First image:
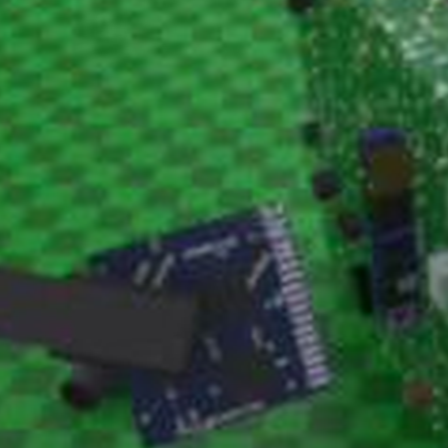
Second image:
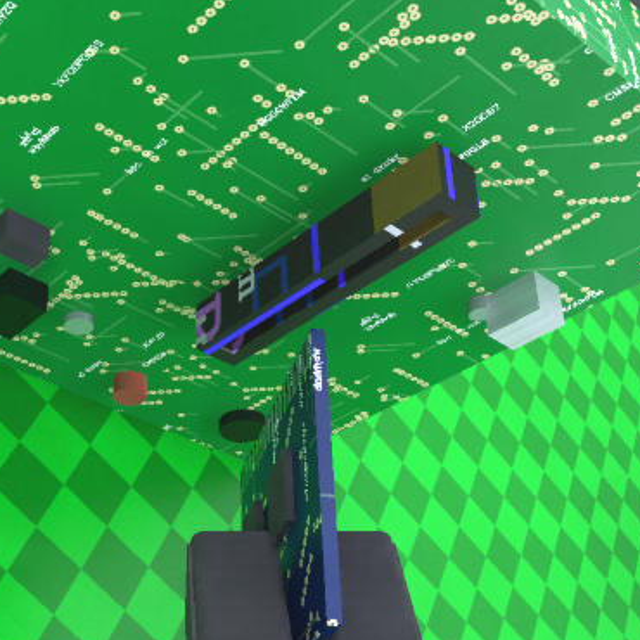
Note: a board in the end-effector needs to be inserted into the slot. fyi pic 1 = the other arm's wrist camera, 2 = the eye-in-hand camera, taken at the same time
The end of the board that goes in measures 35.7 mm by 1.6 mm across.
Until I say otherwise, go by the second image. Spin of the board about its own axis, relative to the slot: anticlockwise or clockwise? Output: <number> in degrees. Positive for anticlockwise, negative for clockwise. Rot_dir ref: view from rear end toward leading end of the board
30
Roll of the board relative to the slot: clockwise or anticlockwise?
Anticlockwise
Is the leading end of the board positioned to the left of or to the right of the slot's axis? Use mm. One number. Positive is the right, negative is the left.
-6.6
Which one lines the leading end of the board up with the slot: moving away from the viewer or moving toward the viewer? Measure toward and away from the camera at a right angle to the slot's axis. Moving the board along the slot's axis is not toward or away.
Toward
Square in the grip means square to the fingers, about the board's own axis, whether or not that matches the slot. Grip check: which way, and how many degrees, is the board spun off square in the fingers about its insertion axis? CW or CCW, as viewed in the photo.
CW 8°
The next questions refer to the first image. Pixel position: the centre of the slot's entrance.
(371, 236)
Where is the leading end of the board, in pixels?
(307, 294)
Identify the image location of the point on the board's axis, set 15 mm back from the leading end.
(226, 319)
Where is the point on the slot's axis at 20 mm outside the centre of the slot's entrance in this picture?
(264, 268)
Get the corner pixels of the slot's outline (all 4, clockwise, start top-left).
(361, 151), (365, 157), (381, 314), (377, 308)
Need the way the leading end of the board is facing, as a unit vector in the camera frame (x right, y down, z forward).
[0.90, -0.27, 0.35]
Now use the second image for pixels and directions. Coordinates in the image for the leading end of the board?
(277, 408)
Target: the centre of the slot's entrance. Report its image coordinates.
(326, 288)
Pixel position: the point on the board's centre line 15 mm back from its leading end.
(282, 517)
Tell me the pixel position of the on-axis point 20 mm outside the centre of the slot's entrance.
(334, 431)
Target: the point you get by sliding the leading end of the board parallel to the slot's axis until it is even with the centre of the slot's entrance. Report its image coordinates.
(274, 319)
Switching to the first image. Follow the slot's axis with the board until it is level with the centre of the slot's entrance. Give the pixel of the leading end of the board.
(375, 273)
